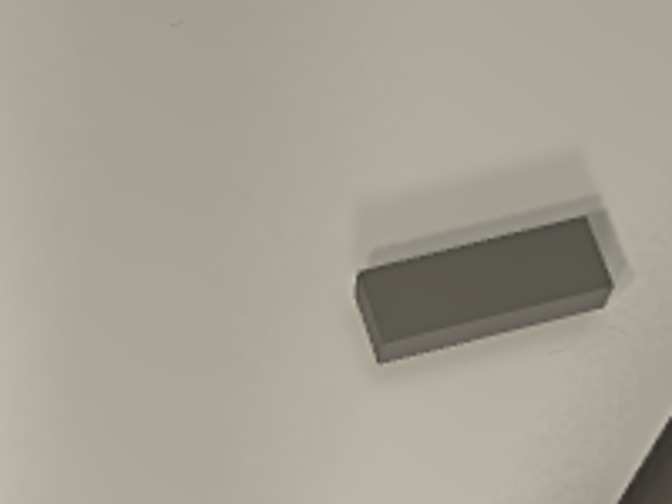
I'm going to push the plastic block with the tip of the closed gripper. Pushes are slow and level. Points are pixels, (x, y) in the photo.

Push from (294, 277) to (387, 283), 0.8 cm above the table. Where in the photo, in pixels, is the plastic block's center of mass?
(482, 289)

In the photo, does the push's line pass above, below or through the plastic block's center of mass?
Through it

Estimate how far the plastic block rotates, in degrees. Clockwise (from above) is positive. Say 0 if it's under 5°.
0
